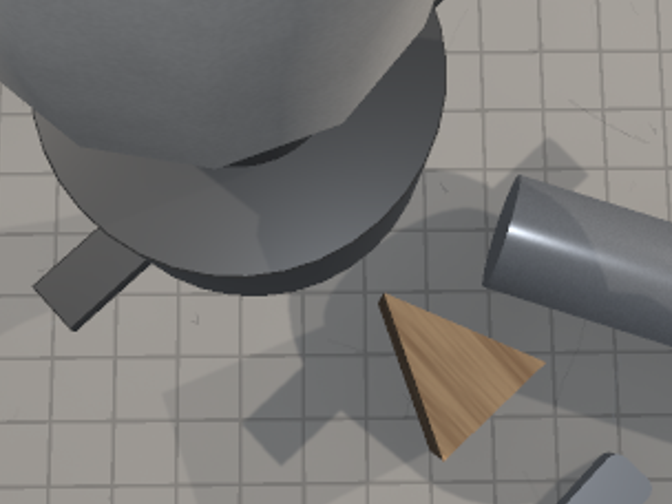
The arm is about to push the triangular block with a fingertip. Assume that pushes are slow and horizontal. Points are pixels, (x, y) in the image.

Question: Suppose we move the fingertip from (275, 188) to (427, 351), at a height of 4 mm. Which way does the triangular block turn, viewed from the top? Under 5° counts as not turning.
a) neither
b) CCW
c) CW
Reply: a
